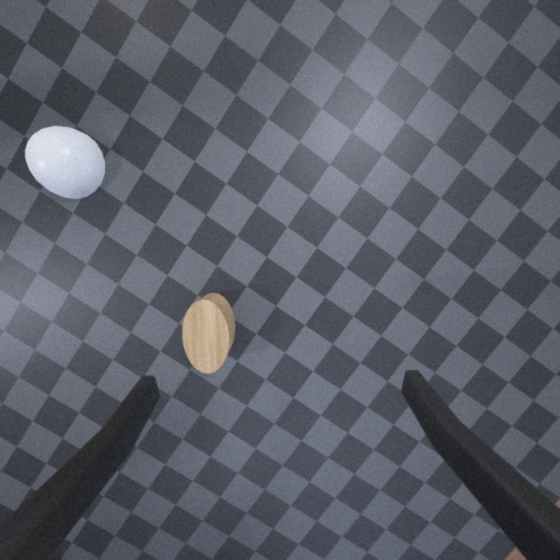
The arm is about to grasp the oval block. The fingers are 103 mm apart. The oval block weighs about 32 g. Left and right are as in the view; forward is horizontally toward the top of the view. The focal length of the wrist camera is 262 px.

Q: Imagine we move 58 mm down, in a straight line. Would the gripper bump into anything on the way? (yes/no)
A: no
